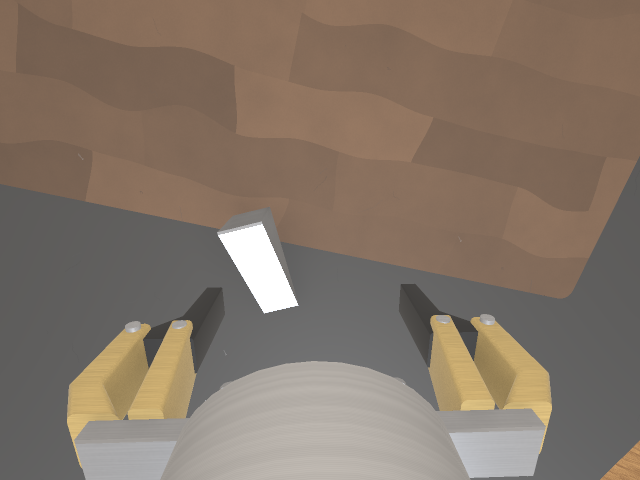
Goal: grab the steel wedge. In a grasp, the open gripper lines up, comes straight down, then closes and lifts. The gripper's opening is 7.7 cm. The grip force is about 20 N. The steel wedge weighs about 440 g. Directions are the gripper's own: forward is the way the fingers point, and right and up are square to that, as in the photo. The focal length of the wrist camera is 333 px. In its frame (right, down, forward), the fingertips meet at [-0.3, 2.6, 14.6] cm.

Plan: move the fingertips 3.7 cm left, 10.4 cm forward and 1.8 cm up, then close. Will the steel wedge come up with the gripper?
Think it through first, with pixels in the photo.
Open fingertips: [205, 210] and [313, 209]
Their height above the table: 0.8 cm
Way in: clear.
The fingers overlap it by 3.6 cm from their tips.
Width at the pads: 2.9 cm
Once gripped, the pads press on it about 5° from head-on.
Weight: about 440 g
Center of mass: [259, 254], 2.8 cm horizontally from the middle of where it's gripped
The pads can hold that.
Answer: Yes.

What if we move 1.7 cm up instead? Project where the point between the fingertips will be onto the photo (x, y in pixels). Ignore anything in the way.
[311, 264]

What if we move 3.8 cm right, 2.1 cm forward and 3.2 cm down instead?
[383, 333]

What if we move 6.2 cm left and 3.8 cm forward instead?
[196, 269]

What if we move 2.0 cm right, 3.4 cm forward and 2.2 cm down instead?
[347, 305]

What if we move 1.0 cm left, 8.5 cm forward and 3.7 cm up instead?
[294, 186]

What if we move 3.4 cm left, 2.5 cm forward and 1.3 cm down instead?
[247, 300]

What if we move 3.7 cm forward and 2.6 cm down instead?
[312, 309]

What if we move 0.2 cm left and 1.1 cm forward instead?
[308, 288]
